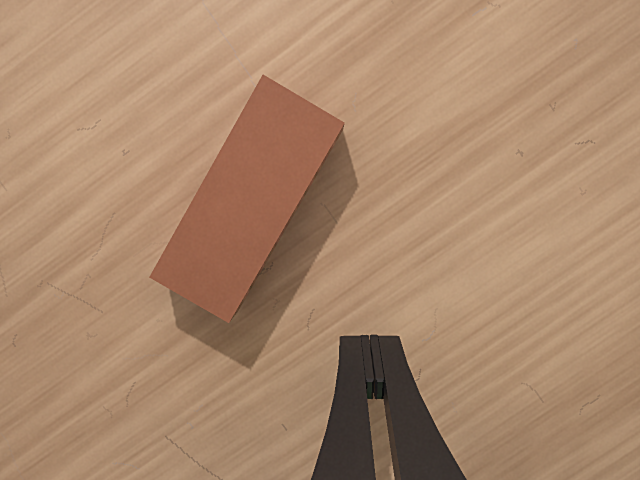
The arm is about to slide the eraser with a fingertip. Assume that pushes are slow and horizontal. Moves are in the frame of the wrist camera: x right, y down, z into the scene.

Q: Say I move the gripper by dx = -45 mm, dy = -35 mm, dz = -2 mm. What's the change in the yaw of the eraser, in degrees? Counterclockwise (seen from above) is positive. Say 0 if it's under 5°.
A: -54
